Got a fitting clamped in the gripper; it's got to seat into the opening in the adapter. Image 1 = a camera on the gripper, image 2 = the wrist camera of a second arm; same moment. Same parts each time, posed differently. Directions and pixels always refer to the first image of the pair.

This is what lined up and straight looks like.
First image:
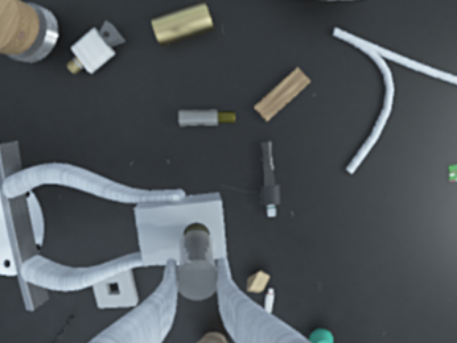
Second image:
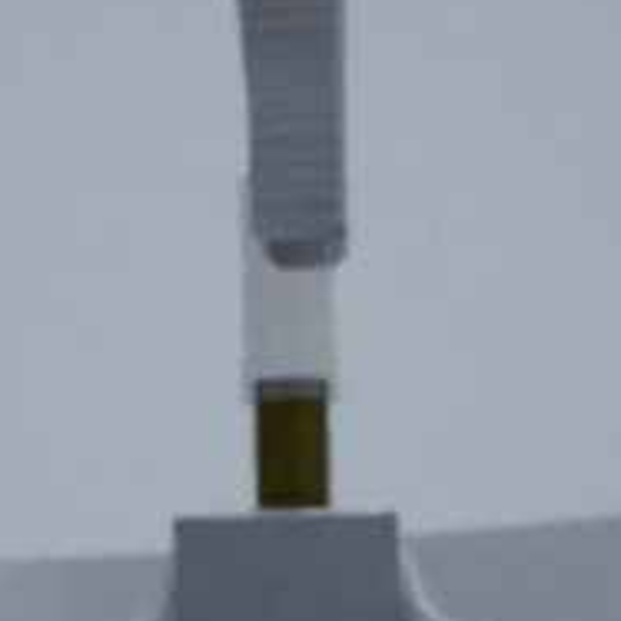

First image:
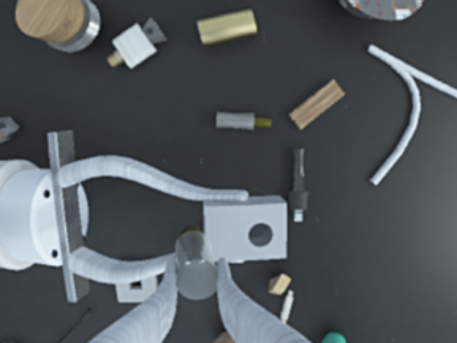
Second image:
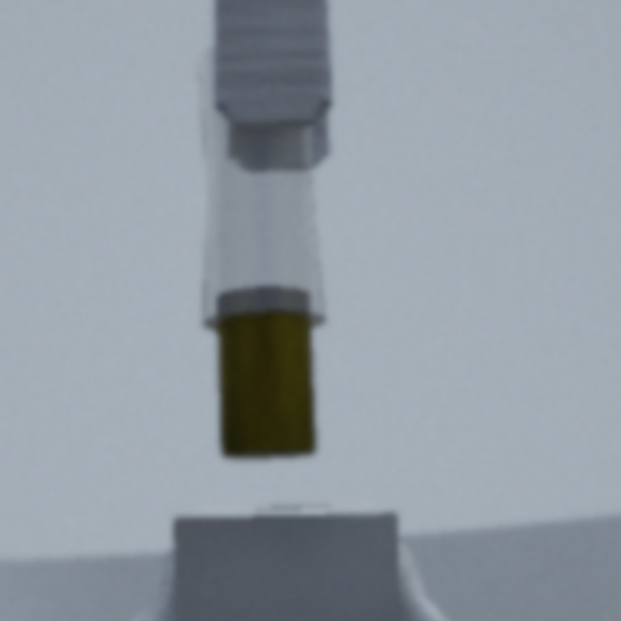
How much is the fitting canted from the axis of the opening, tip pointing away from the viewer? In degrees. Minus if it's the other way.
+0.2
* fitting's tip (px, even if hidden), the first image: [191, 236]
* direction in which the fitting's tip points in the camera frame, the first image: [-0.01, -0.17, 0.98]
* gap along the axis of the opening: 6.8 mm

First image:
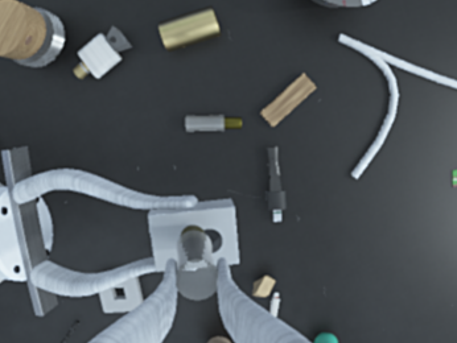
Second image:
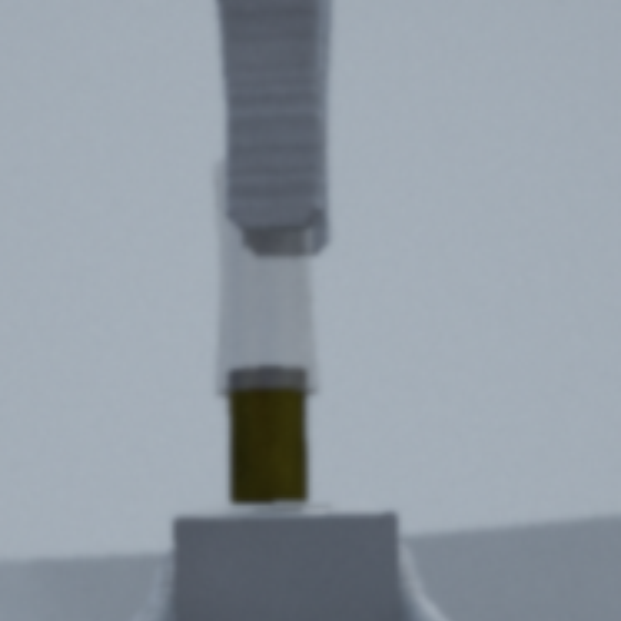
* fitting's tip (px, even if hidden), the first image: [192, 236]
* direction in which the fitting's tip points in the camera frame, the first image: [0.00, -0.18, 0.98]
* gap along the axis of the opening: 0.8 mm

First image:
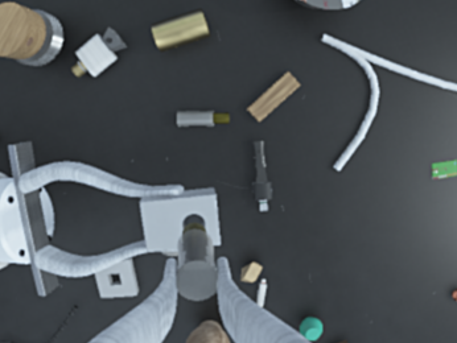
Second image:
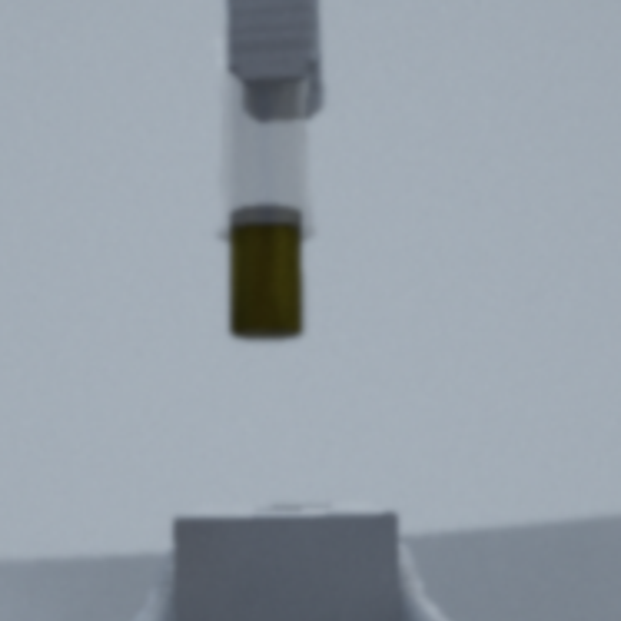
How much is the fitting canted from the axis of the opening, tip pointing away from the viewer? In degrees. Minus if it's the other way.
-0.6
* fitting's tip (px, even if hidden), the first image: [194, 234]
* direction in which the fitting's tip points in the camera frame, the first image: [0.01, -0.21, 0.98]
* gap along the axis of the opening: 24.8 mm

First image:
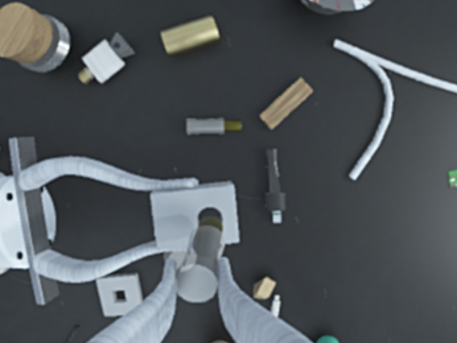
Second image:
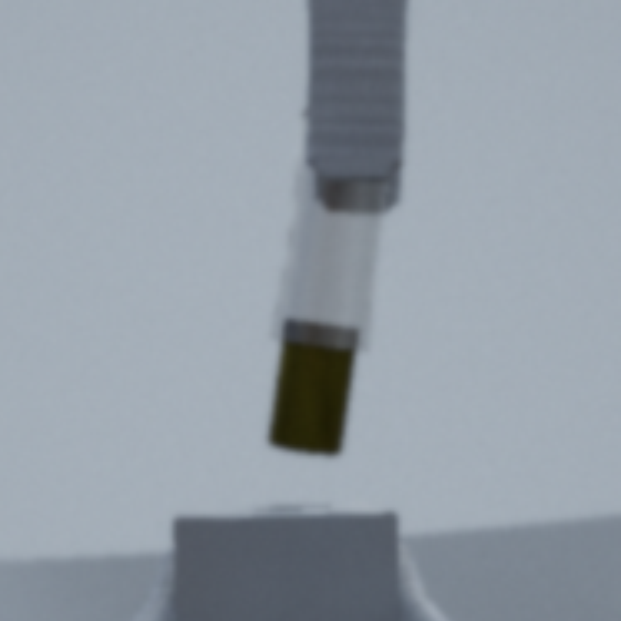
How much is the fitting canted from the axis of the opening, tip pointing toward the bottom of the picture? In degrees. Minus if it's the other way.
-10.2
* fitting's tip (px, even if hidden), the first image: [210, 227]
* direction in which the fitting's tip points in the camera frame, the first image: [0.17, -0.29, 0.94]
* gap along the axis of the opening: 8.3 mm

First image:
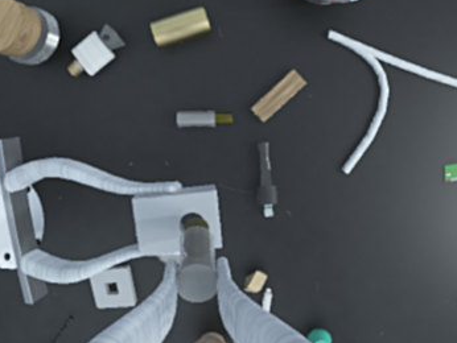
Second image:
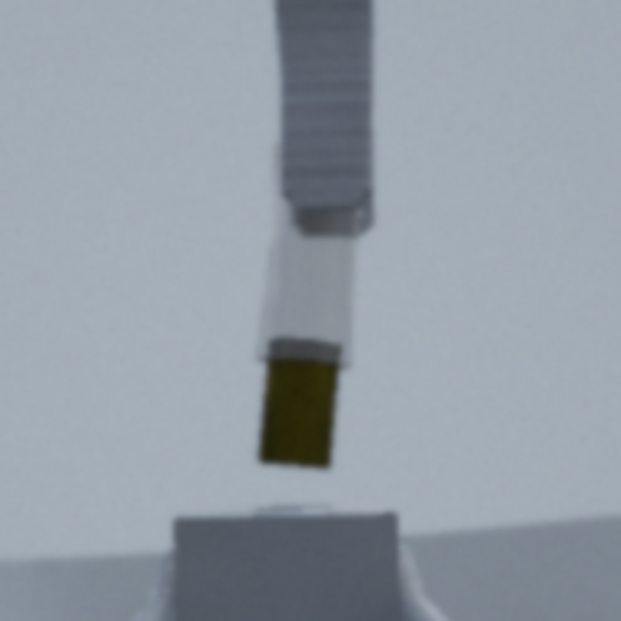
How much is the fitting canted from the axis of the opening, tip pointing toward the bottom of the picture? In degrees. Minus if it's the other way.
-6.6
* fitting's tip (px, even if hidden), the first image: [196, 228]
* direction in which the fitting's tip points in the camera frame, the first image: [0.03, -0.28, 0.96]
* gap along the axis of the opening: 5.8 mm
